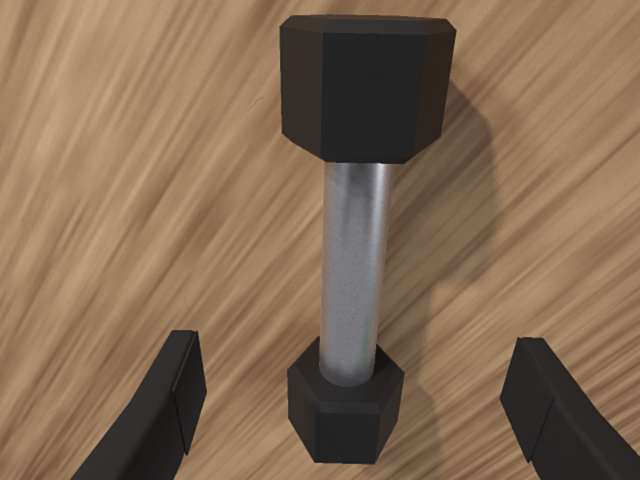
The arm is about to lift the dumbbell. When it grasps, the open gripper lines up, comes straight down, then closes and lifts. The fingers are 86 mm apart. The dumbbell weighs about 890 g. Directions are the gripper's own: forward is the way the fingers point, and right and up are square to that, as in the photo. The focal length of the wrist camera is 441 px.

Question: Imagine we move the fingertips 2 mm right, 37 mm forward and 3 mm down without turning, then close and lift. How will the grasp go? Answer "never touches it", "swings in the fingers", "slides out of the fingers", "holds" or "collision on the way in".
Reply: never touches it
